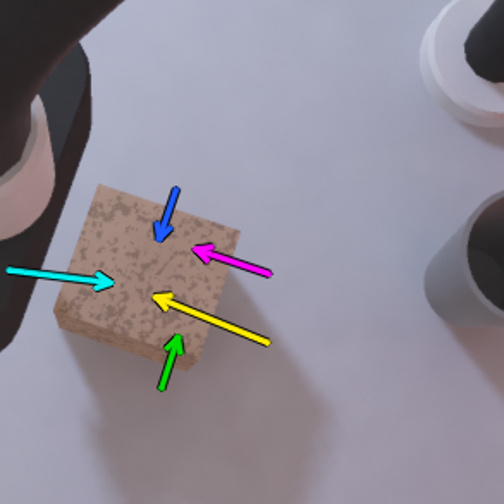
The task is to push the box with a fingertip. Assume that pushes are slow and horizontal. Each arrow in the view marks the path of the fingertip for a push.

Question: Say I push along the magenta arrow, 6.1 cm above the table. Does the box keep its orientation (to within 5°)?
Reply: No
